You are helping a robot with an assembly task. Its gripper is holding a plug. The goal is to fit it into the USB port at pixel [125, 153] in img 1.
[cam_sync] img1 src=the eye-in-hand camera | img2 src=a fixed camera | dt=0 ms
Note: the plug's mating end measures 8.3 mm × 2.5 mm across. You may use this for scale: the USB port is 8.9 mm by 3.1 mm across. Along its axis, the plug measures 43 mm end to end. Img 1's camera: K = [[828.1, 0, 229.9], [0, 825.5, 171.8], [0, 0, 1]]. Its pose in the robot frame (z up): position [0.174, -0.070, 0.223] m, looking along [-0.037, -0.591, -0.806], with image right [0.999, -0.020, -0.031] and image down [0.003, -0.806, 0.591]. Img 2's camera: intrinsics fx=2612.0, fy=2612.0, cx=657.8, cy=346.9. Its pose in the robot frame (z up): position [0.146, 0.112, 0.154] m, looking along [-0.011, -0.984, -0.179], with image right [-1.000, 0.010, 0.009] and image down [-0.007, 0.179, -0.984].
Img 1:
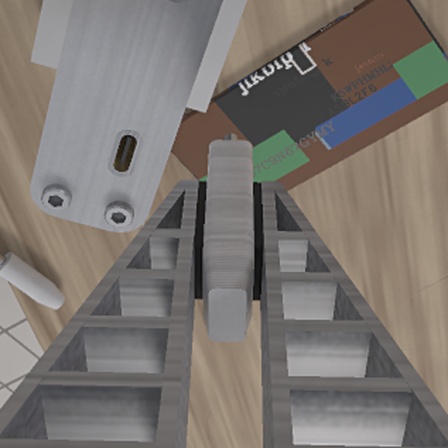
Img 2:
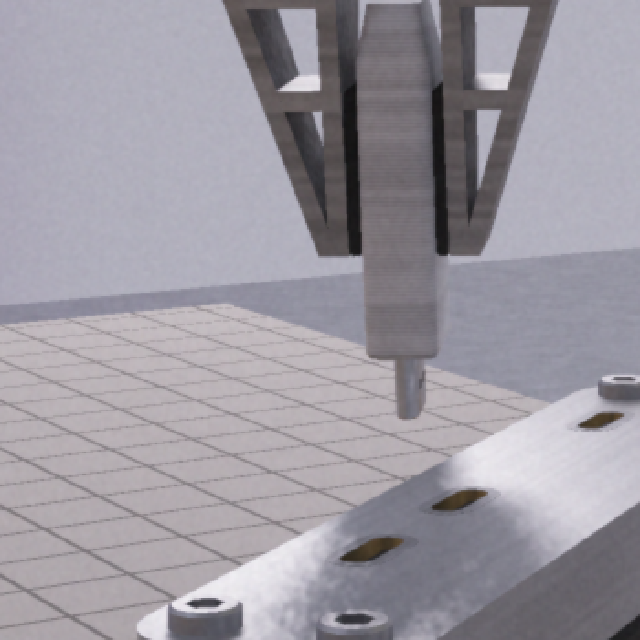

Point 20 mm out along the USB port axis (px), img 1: [109, 221]
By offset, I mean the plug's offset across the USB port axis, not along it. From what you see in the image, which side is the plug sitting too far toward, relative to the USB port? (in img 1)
The right
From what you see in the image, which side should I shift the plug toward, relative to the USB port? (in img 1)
The left
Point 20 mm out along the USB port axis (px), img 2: [601, 233]
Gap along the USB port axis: 1.3 mm
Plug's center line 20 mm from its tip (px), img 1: [229, 217]
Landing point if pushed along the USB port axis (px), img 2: [411, 422]
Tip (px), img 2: [411, 410]
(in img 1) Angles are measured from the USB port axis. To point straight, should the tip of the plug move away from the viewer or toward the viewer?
toward
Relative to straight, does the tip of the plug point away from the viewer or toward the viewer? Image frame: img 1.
away
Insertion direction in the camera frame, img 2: [-0.01, 0.98, 0.18]
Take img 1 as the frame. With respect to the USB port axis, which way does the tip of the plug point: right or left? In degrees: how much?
Left, 1°
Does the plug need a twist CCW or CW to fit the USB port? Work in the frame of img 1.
It needs a 17° twist CW.
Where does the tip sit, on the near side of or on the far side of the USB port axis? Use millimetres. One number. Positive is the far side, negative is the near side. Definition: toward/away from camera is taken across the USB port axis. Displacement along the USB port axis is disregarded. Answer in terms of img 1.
-4.8
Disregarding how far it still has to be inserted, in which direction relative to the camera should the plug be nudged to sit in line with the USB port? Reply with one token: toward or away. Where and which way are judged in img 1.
away
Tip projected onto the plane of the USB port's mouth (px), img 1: [230, 147]
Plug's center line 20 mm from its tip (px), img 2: [405, 223]
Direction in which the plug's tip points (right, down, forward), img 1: [0.01, -0.56, 0.83]
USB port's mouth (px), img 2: [600, 420]
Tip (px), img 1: [230, 151]
